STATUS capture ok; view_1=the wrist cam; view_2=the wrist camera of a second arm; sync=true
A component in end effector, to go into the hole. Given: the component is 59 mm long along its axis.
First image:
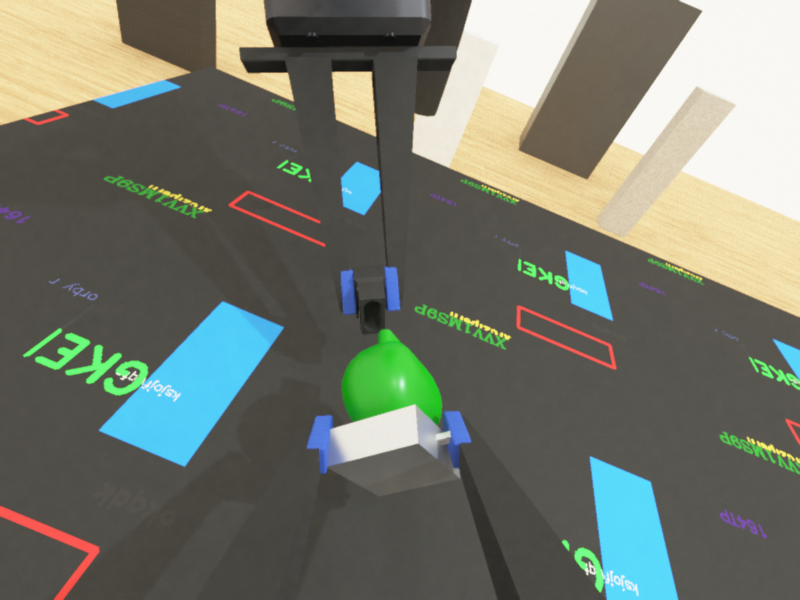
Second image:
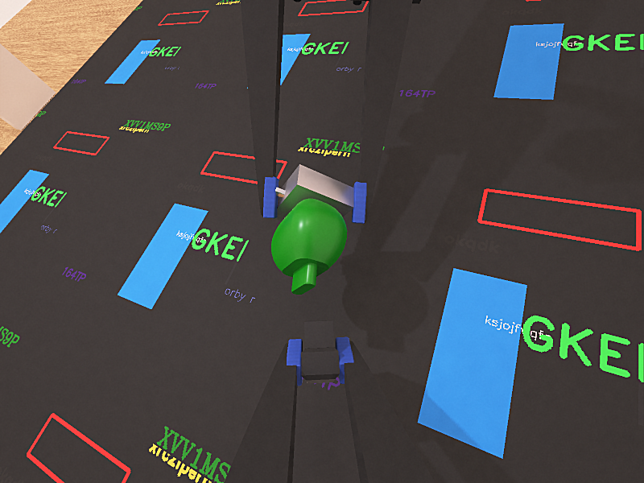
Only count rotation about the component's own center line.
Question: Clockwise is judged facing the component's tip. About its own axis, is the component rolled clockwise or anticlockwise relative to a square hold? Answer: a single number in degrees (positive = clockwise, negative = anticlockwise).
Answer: 29
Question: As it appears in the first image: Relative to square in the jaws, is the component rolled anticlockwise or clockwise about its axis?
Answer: anticlockwise
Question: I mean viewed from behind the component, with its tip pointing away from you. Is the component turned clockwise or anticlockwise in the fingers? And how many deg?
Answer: 29° anticlockwise
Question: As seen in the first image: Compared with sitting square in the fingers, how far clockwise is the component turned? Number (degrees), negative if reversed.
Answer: -29
